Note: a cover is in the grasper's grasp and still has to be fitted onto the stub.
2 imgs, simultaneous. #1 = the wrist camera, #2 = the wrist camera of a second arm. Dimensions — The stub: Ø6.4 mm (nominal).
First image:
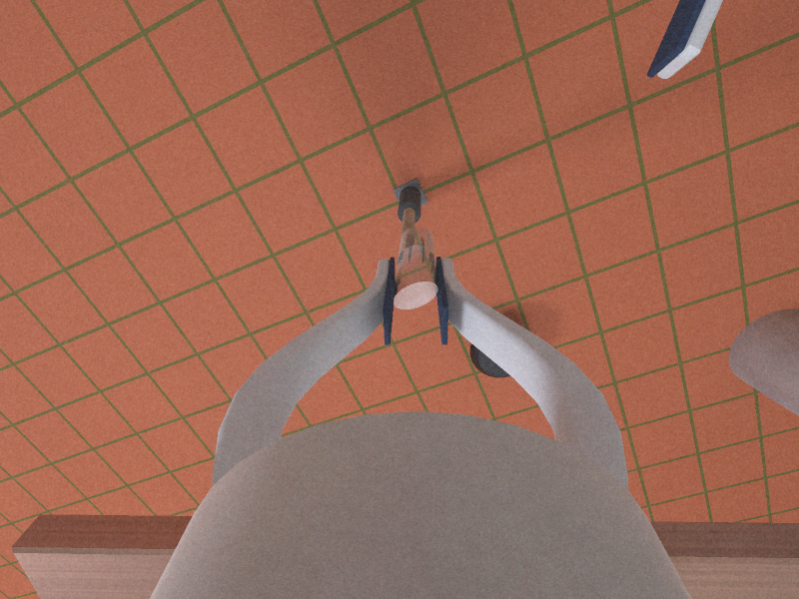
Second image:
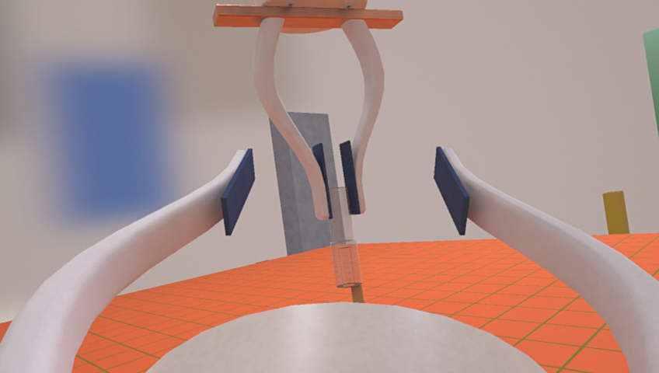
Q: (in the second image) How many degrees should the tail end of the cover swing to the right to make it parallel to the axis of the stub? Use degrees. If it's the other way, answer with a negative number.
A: 0
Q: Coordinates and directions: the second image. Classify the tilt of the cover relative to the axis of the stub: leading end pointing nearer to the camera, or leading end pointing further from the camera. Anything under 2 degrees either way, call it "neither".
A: neither
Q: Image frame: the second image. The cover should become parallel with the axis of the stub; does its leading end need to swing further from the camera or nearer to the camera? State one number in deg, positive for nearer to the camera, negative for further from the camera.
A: -1
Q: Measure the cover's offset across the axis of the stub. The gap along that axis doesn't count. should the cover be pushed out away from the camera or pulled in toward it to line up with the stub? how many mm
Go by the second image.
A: pushed out away from the camera, 2 mm
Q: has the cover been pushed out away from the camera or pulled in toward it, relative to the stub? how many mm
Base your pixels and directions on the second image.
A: pulled in toward the camera, 2 mm
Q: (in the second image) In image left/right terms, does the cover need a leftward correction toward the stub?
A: No
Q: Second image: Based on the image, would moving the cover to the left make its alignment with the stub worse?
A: Yes
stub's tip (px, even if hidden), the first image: (407, 241)
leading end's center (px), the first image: (416, 242)
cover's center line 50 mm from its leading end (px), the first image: (415, 289)
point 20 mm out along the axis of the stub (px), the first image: (406, 256)
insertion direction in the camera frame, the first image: [0.04, -0.43, 0.90]
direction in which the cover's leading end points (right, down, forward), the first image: [0.05, -0.44, 0.90]
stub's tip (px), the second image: (356, 285)
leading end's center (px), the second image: (349, 285)
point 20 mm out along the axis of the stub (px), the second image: (351, 250)
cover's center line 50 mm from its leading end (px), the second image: (337, 196)
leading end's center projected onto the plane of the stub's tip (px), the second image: (349, 287)
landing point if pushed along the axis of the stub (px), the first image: (416, 241)
